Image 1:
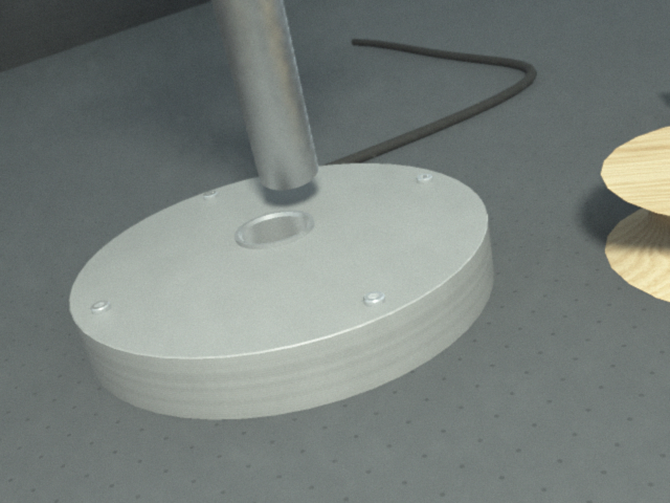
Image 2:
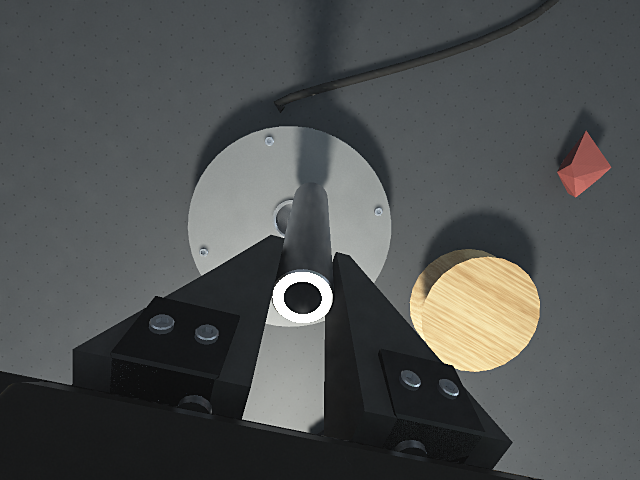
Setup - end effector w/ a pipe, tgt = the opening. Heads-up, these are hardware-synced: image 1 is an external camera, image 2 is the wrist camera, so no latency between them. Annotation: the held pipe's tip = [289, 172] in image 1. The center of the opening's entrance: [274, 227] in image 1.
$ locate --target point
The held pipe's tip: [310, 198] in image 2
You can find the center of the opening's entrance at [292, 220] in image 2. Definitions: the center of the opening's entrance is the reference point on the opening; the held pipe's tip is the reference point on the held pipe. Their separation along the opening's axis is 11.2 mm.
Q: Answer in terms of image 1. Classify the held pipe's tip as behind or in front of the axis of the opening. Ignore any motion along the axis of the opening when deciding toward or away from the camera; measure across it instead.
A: Behind
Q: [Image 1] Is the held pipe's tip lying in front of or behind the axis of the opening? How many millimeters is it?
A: Behind, 15.5 mm
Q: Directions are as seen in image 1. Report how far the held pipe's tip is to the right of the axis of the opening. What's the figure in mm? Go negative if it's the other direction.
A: 8.6
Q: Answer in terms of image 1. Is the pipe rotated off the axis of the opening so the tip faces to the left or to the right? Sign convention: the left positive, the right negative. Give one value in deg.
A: -1
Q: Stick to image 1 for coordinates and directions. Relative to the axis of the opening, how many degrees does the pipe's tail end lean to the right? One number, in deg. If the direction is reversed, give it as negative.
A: -1
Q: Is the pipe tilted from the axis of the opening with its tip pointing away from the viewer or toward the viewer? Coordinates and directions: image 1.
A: Away
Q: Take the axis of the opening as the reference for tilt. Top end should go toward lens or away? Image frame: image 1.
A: away
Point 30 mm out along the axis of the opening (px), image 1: [252, 136]
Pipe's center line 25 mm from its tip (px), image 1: [272, 105]
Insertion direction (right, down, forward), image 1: [0.18, 0.89, 0.42]
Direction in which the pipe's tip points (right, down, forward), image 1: [0.17, 0.77, 0.62]
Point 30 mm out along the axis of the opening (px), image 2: [291, 227]
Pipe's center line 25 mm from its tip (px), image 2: [309, 213]
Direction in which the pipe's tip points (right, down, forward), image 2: [0.00, -0.40, 0.92]
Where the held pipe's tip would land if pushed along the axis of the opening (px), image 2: [310, 197]
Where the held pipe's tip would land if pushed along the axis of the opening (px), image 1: [295, 204]
